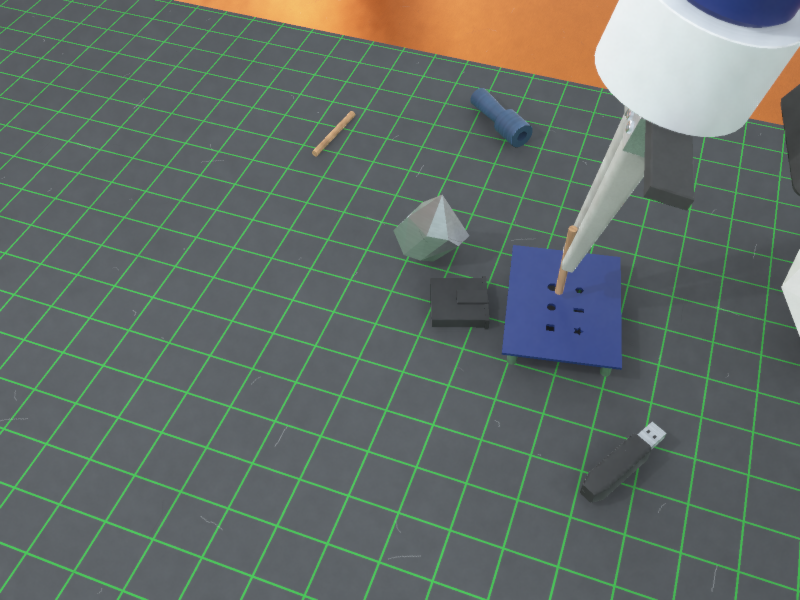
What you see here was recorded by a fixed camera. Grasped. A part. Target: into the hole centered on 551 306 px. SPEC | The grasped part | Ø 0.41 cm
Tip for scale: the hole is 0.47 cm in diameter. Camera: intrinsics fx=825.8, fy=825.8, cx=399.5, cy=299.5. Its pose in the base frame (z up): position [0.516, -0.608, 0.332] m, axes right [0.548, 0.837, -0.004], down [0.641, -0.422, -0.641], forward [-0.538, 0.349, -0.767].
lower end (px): [558, 291]
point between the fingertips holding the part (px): [567, 261]
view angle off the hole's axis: 40 deg
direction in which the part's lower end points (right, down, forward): [0.00, 0.64, 0.77]
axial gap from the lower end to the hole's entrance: 5.0 mm
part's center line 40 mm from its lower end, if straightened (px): [571, 235]
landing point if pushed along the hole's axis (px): [557, 298]

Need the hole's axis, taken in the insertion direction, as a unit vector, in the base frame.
[0.00, 0.00, -1.00]

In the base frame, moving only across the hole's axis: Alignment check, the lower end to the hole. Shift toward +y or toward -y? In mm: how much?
-y, 6.3 mm

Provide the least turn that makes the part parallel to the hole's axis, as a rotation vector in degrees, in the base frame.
[0, 0, 0]

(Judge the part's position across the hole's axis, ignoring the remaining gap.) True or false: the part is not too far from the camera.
False

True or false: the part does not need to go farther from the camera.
True
